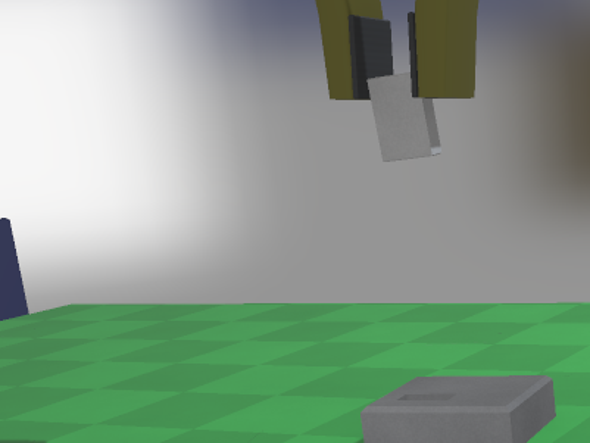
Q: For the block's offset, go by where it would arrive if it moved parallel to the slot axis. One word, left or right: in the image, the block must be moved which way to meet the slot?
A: left
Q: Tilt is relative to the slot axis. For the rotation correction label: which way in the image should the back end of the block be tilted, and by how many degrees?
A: Right, 4°
